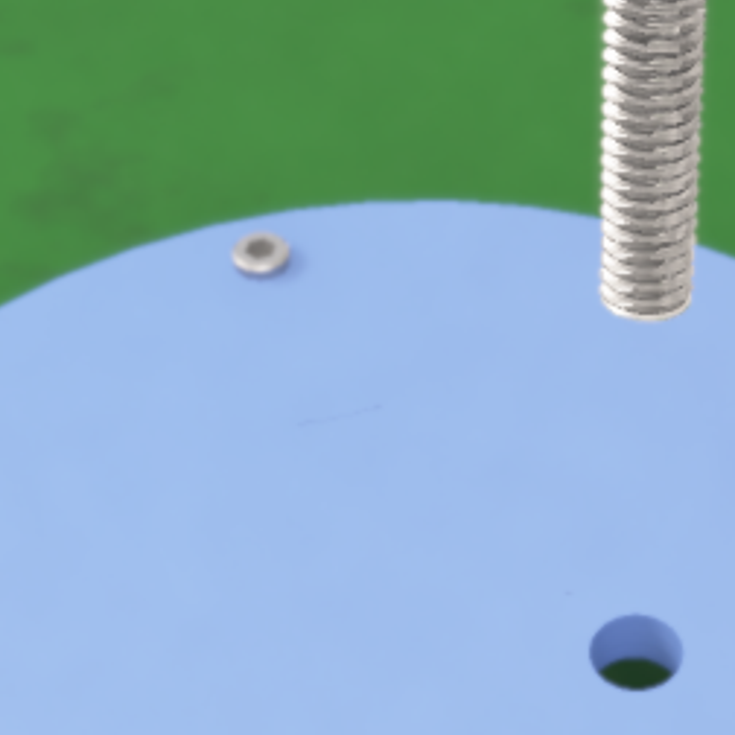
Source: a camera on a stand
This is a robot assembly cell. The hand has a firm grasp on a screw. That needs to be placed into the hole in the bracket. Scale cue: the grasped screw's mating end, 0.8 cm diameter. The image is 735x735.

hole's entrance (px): (636, 652)
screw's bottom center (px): (646, 300)
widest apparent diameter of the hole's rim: 94 px
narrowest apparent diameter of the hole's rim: 76 px
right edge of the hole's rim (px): (683, 653)
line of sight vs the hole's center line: 35 degrees
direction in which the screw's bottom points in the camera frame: [-0.07, 0.79, 0.61]
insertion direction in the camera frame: [-0.08, 0.61, 0.79]
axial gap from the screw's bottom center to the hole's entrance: 40.5 mm
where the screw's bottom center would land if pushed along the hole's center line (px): (635, 589)
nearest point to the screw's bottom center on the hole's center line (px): (647, 366)
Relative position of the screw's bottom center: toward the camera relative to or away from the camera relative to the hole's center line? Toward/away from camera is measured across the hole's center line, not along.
away
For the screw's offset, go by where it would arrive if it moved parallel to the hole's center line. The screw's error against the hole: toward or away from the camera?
Away
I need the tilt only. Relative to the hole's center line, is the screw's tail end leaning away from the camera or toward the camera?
away
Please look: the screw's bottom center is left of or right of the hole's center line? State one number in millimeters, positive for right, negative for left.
-0.3
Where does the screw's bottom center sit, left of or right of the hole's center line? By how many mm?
0.3 mm left
